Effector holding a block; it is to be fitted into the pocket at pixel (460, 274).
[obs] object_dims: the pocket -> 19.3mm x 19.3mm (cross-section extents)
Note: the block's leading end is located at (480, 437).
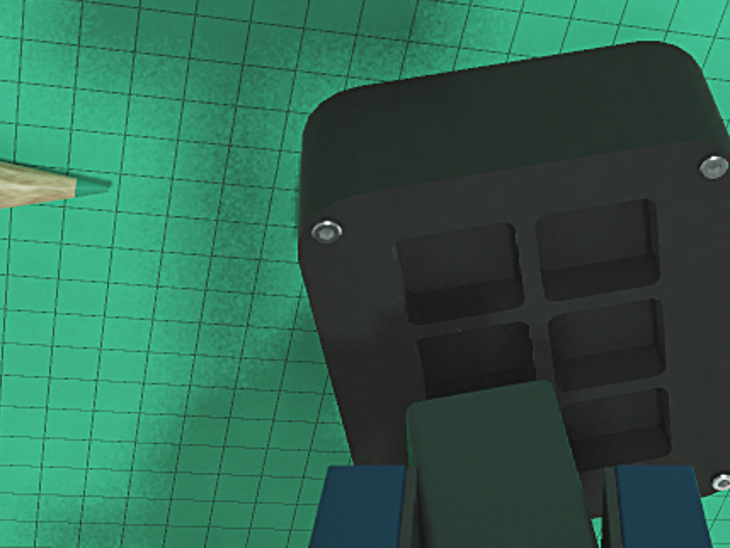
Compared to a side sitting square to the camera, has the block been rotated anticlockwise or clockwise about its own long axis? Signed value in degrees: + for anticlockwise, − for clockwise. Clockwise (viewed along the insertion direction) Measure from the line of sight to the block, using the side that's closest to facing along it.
-7
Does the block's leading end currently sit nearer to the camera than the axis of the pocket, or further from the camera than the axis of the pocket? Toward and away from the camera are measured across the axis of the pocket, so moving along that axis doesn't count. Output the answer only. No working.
nearer
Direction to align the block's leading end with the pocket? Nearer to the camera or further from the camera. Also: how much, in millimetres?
11.6 mm further
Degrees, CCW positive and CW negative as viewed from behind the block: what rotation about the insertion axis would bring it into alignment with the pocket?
6°
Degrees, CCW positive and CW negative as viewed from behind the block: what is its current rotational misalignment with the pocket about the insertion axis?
-6°
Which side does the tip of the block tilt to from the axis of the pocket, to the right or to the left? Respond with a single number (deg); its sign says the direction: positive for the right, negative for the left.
-5
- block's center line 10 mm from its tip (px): (495, 509)
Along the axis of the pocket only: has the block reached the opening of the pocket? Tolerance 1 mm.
no
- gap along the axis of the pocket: 37.9 mm
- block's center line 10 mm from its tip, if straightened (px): (488, 511)
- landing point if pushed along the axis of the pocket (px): (455, 220)
